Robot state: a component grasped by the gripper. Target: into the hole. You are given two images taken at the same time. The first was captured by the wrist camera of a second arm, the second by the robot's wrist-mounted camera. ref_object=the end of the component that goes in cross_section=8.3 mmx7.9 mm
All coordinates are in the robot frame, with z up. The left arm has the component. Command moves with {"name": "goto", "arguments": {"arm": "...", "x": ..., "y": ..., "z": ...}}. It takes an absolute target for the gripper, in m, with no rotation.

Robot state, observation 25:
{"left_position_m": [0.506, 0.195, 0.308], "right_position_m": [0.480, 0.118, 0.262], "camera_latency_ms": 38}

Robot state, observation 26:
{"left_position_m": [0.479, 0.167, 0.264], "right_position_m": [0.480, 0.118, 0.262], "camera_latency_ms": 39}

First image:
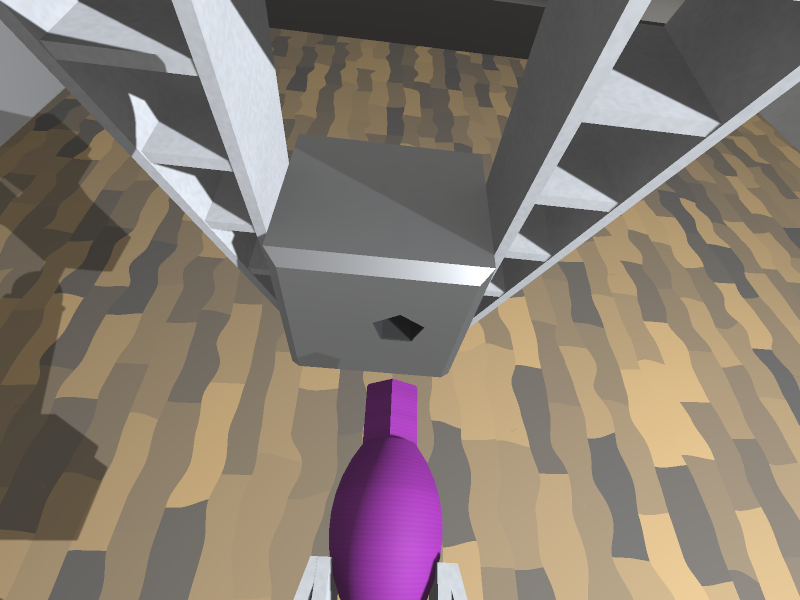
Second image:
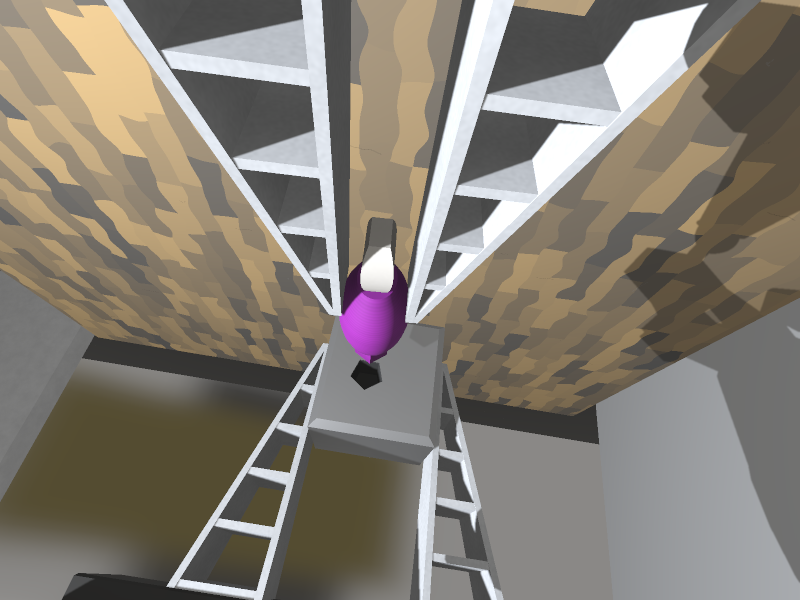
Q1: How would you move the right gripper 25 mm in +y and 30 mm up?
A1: {"name": "goto", "arguments": {"arm": "right", "x": 0.480, "y": 0.143, "z": 0.292}}
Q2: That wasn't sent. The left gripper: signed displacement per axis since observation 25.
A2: [-0.027, -0.028, -0.044]
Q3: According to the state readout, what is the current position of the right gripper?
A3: [0.480, 0.118, 0.262]
